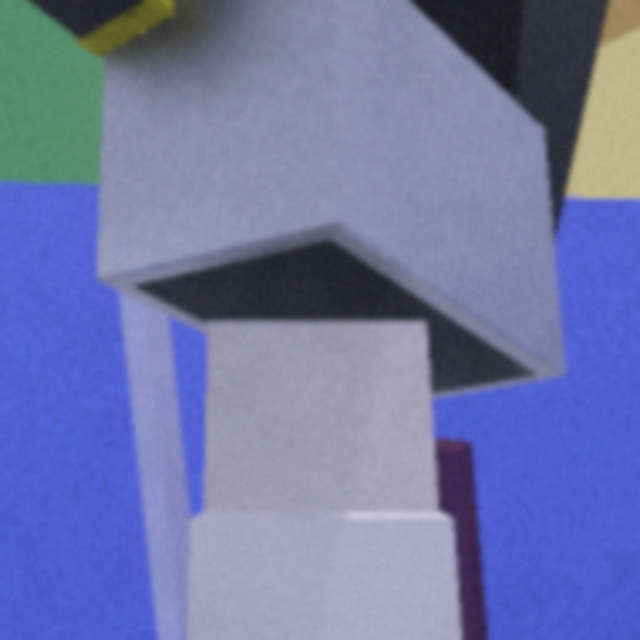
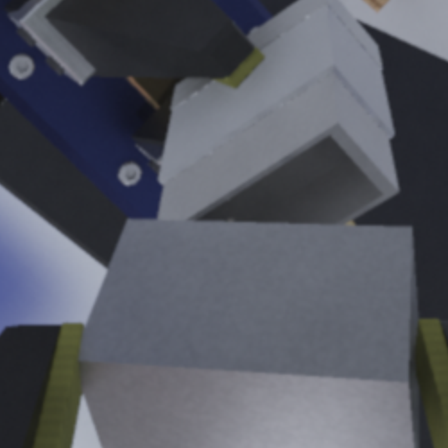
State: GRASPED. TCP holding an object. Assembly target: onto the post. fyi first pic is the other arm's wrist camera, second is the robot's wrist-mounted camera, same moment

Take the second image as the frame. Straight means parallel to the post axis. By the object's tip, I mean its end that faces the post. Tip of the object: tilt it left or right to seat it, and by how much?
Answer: Left by 8°
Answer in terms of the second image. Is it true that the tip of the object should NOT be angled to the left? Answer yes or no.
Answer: no
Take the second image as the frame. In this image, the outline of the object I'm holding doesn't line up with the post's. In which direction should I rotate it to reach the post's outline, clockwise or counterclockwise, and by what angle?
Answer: Counterclockwise, 31°.
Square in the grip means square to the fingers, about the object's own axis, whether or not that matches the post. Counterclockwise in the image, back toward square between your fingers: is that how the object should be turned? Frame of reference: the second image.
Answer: No
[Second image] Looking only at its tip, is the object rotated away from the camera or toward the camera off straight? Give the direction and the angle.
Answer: Toward the camera, 6°
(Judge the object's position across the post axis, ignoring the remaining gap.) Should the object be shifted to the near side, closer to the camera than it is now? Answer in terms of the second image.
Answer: Yes
